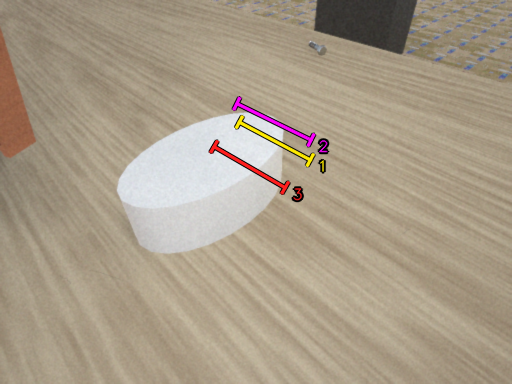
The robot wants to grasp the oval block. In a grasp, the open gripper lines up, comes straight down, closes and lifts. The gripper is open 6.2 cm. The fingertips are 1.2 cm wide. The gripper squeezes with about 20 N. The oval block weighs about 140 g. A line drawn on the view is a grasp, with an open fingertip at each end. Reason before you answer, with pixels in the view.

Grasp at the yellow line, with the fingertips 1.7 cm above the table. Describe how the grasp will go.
Open fingertips: (239, 122) and (310, 159)
Way in: clear.
The fingers overlap it by 1.6 cm from their tips.
They meet a corner or a slope.
That's too steep for friction to hold.
Answer: It slips out as the fingers close.
